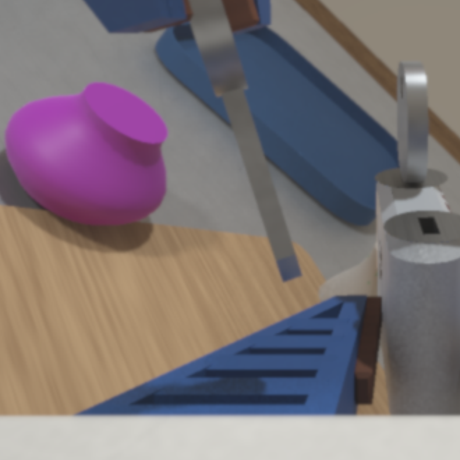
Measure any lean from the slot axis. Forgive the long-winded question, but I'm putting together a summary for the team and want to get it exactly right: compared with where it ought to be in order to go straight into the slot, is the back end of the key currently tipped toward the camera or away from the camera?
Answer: Away
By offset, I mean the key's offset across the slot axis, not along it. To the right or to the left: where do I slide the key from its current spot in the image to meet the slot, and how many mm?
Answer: To the right, 16 mm
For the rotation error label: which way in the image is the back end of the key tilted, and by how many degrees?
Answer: Left, 16°
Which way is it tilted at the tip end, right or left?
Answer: right
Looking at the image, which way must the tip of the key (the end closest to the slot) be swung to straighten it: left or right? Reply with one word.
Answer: left
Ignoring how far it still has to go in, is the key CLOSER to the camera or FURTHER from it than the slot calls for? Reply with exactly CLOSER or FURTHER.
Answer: CLOSER
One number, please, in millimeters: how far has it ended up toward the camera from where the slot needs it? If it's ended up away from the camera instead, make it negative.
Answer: +19 mm
